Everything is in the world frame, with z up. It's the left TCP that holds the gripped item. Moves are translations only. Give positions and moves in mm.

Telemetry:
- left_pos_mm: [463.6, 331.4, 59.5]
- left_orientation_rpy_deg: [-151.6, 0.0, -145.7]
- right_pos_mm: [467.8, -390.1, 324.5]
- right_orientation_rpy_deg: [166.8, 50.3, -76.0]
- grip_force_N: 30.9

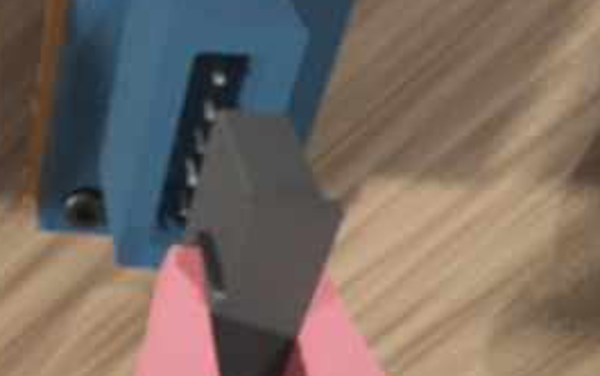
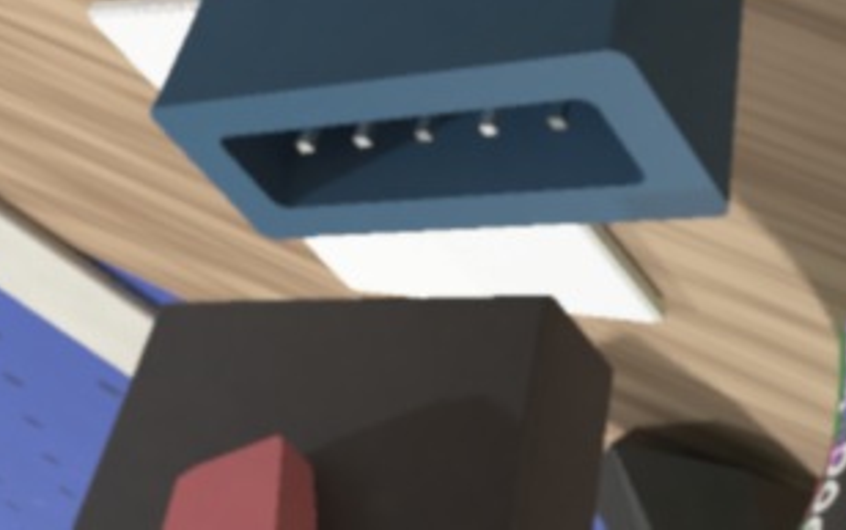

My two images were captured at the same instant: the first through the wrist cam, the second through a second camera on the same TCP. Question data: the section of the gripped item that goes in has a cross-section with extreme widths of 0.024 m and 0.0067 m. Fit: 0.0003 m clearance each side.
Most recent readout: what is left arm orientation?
[-151.6, 0.0, -145.7]

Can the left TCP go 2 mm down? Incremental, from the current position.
[0.0, 0.0, -2.0]
